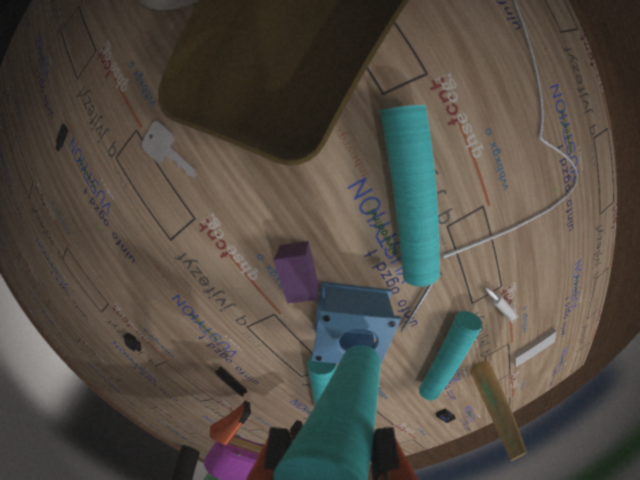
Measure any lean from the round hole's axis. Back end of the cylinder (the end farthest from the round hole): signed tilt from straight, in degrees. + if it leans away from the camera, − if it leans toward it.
-33°
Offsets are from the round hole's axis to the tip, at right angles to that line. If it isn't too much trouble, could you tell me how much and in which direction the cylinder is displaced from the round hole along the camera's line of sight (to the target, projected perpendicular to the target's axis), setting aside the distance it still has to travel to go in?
2.0 mm away from the camera
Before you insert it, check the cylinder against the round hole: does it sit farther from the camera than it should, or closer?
Farther
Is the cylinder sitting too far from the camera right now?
Yes
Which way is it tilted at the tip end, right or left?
right
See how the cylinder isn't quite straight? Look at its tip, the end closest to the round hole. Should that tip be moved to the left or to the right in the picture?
Left
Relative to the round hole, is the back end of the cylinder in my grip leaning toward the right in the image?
No
